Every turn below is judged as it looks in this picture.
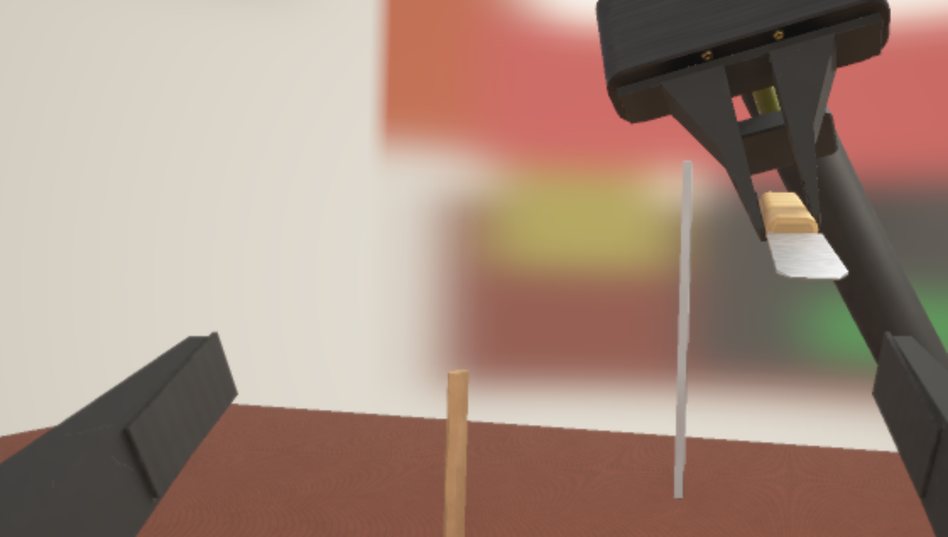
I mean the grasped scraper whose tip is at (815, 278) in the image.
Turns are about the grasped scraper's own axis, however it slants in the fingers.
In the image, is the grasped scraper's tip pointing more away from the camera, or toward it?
Toward

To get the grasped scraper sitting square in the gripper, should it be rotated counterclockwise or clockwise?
Counterclockwise

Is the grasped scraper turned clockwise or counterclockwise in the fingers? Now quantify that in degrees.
Clockwise, 15°
